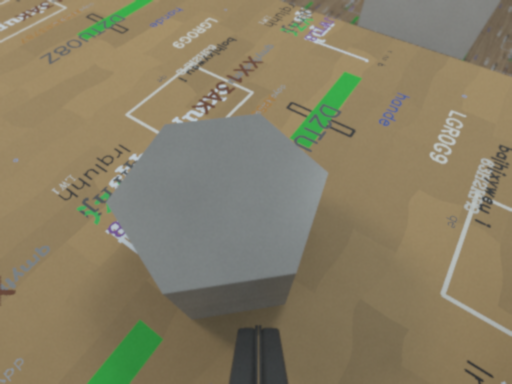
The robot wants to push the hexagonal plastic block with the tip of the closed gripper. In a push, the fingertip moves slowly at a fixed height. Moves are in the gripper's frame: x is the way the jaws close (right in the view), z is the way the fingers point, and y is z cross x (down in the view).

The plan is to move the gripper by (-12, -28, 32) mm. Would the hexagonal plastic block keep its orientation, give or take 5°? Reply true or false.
true

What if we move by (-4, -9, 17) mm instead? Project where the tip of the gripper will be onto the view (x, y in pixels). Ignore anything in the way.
(248, 286)

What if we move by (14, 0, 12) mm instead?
(297, 314)
